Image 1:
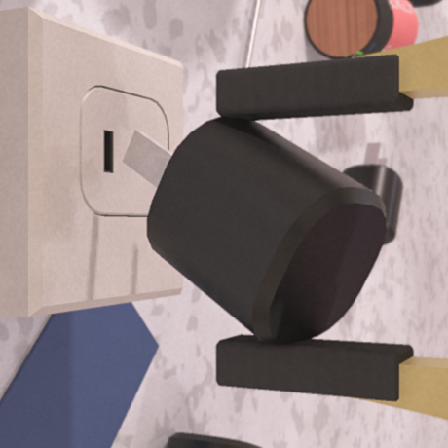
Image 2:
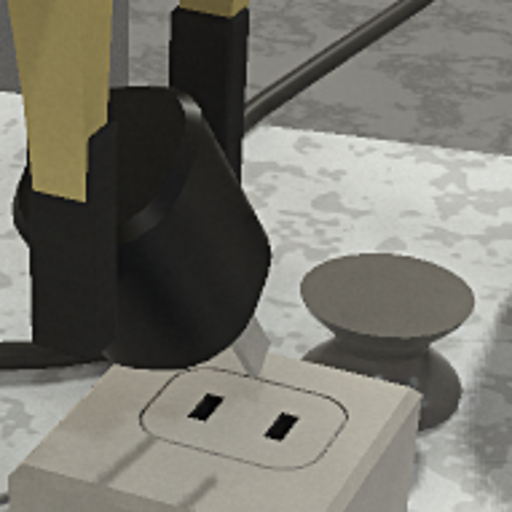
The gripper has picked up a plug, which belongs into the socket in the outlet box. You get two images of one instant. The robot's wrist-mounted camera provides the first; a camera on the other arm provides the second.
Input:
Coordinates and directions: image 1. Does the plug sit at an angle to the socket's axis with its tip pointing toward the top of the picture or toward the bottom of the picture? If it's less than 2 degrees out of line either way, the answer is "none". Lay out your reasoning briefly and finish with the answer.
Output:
Tip at (156, 150)
30 mm back along its center line: (265, 227)
If it were straight, that would be at (307, 143)
The difference has a component of 80.6 px toward the bottom of the picture
At about 6.01 px/mm, that's 80.6 / 6.01 = 13.4 mm
Its back end leans asin(13.4 / 30) = 27° that way, so its tip points toward the top of the picture
Answer: Up
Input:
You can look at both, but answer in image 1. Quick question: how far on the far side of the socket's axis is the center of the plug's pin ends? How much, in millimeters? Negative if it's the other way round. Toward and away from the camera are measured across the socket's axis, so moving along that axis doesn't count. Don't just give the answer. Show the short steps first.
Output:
Image 1: tip at (156, 150), socket at (128, 154)
Image 2: tip at (224, 360), socket at (243, 417)
Let g be the gap along the axis, d the offset away from image 1's camera, and s the offset downward in image 1
s ≈ -0.6 mm
In image 1 it looks 5.2 mm out along the axis: 0.83 g + 0.56 d = 5.2
In image 2 it looks -3.5 mm across the axis (right is positive): 0.97 d - 0.24 s = -3.5
Solving: g = 8.8 mm, d = -3.8 mm
Answer: -3.8
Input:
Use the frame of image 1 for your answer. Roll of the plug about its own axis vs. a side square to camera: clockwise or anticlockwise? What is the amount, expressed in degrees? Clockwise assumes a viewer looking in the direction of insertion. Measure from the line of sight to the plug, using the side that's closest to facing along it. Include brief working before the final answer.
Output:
Across its tip, its midline runs from (150, 165) to (163, 134)
Square to the camera, that would run from (146, 164) to (166, 136)
So it's rolled about 18° anticlockwise
Answer: Anticlockwise, 18 degrees
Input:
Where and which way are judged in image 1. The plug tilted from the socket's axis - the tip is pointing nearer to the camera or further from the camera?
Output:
Further
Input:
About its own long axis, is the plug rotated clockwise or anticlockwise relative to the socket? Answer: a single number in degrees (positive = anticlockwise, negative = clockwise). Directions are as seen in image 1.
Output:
0
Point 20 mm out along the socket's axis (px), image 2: (250, 299)
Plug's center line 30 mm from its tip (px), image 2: (145, 231)
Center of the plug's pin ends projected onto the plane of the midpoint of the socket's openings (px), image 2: (221, 410)
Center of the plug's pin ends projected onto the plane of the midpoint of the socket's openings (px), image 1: (116, 152)
